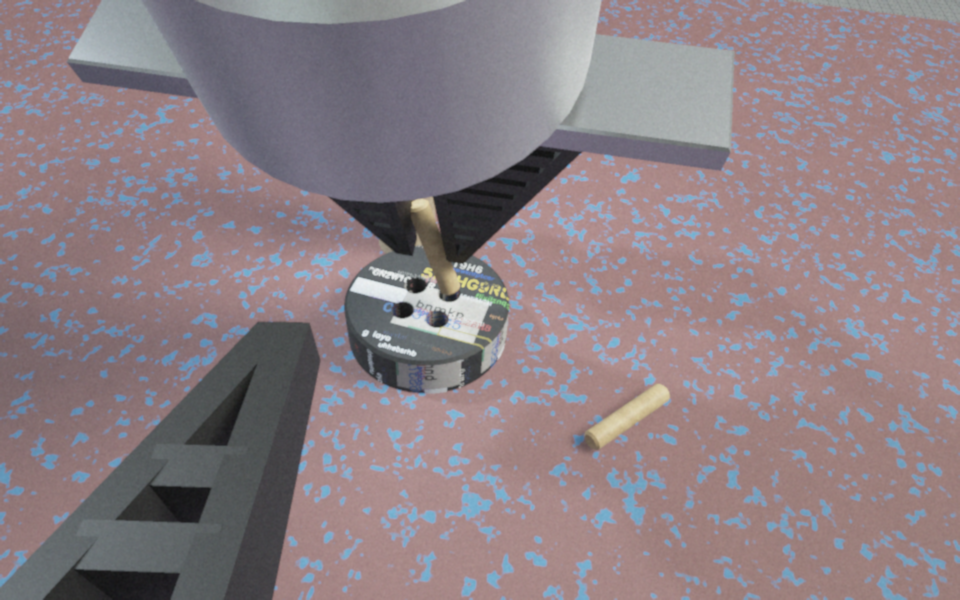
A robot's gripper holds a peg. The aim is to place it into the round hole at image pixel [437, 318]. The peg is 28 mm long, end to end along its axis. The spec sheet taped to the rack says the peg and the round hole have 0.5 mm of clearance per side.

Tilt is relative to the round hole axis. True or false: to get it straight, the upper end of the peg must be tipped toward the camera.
True
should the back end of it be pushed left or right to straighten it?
right
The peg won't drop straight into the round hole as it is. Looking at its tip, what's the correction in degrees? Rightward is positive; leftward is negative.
-18°
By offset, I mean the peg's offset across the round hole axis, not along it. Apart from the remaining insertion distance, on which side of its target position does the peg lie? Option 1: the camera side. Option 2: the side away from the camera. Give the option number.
2
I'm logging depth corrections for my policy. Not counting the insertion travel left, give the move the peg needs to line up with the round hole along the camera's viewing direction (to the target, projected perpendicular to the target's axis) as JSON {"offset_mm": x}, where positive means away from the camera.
{"offset_mm": -3.7}
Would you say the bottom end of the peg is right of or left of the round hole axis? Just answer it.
Right
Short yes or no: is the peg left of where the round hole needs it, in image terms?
No
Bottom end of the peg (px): (450, 290)
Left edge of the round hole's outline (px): (425, 318)
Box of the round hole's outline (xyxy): [425, 310, 448, 327]
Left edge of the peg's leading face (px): (443, 292)
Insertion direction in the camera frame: [-0.04, 0.69, 0.73]
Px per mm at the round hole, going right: 3.5
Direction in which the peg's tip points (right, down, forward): [0.28, 0.77, 0.58]
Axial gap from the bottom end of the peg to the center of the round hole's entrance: 7.9 mm
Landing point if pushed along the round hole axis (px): (450, 309)
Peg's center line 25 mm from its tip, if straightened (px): (452, 220)
